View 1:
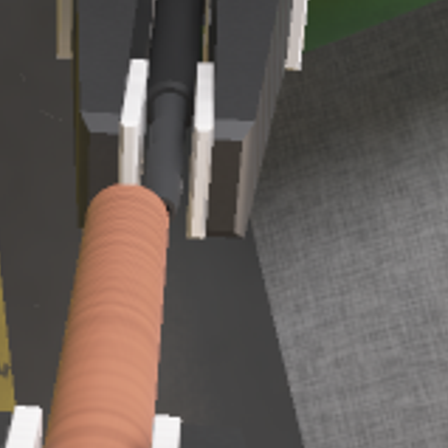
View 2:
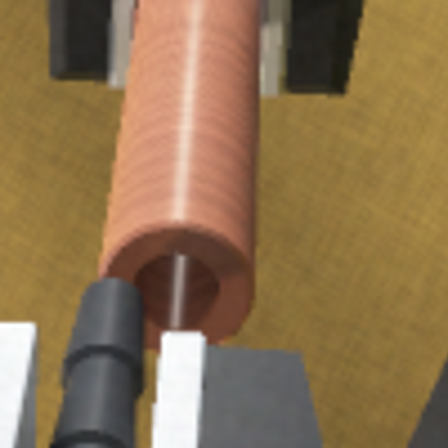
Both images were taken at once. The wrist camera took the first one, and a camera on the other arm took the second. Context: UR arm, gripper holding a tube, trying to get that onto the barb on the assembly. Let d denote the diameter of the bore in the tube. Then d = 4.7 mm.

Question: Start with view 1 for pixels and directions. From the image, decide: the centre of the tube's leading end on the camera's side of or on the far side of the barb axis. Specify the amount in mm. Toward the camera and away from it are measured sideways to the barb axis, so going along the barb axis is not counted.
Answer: Far side, 0.4 mm

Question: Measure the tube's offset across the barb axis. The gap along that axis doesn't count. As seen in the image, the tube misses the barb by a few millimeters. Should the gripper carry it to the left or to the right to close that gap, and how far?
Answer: To the right, 3.2 mm

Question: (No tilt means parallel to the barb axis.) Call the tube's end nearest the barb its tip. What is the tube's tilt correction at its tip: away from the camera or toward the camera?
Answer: The tip needs 2° away from the camera.

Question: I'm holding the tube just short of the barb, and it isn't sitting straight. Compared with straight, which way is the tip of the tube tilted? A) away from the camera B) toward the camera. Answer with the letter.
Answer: B
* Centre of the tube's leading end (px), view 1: (127, 219)
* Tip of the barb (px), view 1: (160, 211)
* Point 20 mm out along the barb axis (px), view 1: (150, 310)
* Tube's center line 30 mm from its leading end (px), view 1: (105, 394)
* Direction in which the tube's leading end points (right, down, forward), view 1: [0.08, -0.56, 0.83]
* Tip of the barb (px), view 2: (112, 304)
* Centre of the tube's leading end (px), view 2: (175, 292)
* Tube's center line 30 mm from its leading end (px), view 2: (196, 50)
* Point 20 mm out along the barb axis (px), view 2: (137, 118)
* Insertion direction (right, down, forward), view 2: [-0.08, 0.54, -0.84]
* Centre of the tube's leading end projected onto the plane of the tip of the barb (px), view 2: (174, 311)
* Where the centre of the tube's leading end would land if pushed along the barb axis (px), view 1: (128, 211)
